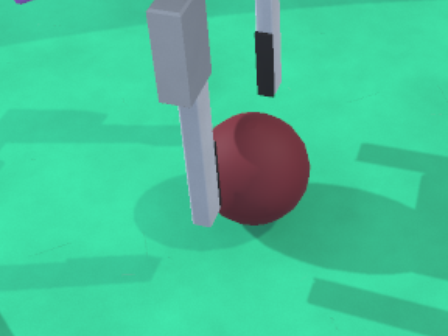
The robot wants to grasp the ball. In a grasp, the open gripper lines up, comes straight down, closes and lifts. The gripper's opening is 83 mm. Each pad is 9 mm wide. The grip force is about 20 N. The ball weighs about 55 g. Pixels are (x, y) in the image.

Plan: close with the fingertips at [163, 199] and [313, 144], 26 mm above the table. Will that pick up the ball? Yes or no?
Yes
